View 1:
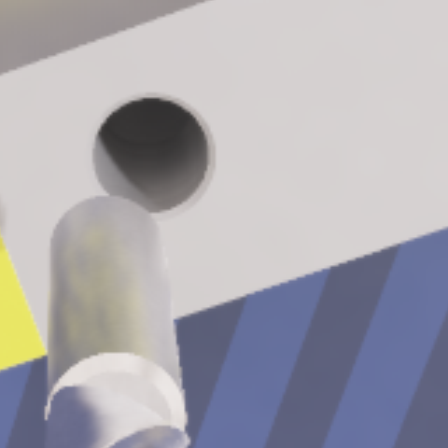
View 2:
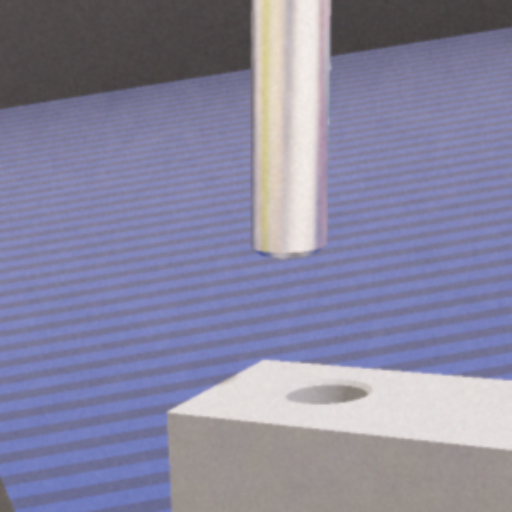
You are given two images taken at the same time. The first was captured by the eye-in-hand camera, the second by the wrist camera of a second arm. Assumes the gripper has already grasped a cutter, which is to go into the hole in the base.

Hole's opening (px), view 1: (150, 158)
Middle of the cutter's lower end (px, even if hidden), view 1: (106, 249)
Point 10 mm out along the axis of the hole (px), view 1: (152, 188)
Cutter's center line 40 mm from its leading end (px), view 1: (114, 400)
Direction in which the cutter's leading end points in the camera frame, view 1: [-0.02, -0.46, 0.89]
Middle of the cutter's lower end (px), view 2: (288, 252)
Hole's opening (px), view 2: (326, 391)
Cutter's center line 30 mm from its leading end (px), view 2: (290, 36)
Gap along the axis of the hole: 20.5 mm
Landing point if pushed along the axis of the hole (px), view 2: (292, 389)
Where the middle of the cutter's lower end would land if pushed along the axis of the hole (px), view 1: (105, 182)

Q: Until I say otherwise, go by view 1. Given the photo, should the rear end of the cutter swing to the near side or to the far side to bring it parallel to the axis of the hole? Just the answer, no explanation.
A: Far side

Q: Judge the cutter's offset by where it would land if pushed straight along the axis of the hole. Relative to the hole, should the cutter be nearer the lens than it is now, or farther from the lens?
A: Nearer

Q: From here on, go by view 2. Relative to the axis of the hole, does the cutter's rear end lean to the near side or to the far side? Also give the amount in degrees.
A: Far side, 1°

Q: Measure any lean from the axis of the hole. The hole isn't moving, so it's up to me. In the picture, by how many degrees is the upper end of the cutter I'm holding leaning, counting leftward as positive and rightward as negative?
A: -2°

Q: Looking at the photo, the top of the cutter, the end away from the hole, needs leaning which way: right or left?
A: left
